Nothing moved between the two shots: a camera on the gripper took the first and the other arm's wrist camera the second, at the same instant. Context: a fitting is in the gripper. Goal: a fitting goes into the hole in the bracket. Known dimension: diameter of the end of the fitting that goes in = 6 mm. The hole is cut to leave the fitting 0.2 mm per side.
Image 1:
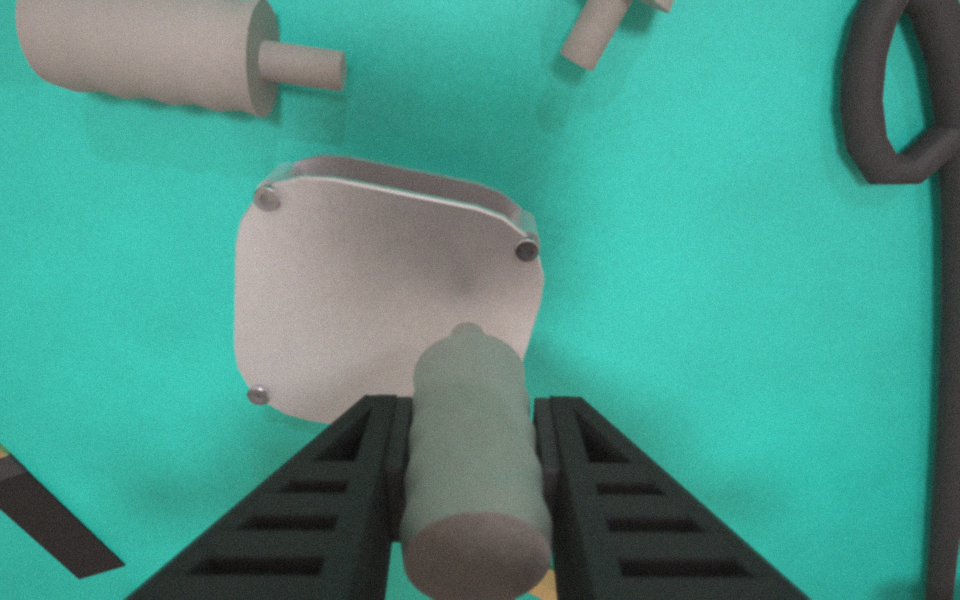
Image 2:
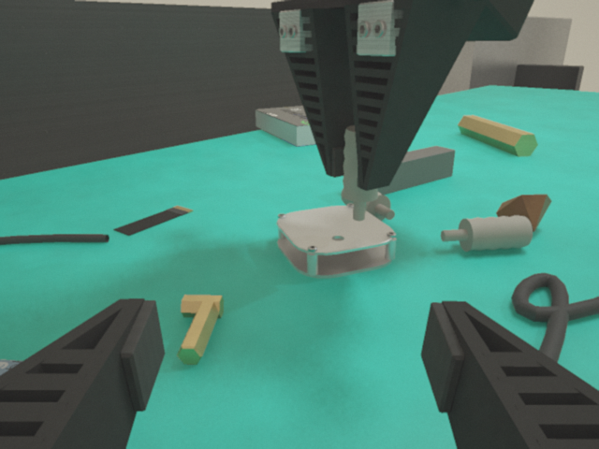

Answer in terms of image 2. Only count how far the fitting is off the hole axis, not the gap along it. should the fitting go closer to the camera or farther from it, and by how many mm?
closer to the camera, 5 mm
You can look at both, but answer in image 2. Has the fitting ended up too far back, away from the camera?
Yes
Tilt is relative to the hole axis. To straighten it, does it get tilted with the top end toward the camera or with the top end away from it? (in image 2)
Top away
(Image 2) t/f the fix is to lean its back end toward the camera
false
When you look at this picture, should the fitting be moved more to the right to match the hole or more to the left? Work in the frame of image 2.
left
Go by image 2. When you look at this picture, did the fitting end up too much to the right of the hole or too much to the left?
right
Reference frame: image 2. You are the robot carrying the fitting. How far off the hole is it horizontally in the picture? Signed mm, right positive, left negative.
+10 mm
